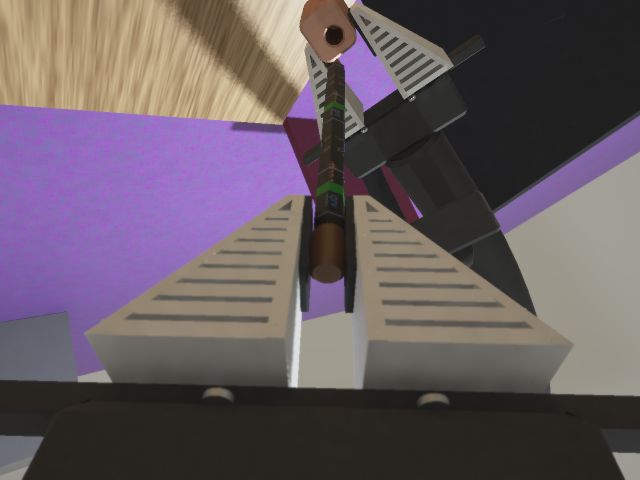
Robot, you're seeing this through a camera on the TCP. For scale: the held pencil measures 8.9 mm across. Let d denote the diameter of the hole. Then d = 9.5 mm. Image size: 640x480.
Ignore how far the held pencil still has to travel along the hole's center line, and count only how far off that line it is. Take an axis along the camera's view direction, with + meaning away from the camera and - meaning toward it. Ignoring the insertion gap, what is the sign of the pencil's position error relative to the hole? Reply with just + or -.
+
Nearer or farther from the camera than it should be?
farther
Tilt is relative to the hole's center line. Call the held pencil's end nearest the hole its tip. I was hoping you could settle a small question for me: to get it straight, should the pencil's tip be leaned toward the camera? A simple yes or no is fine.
No
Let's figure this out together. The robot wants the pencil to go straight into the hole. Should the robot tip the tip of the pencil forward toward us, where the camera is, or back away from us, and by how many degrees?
Back away from us, 2 degrees.
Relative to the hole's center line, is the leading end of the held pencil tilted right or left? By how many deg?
1° right
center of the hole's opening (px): (334, 36)
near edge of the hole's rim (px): (334, 26)
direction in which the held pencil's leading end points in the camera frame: [0.05, -0.67, 0.74]
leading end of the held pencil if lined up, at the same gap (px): (334, 49)
